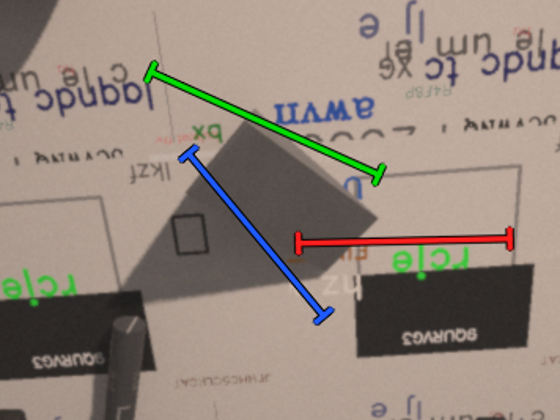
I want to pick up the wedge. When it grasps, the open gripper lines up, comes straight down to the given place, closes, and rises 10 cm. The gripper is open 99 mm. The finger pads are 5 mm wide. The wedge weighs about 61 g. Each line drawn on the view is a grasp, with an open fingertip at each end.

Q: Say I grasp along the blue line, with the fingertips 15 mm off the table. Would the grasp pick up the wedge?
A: No.
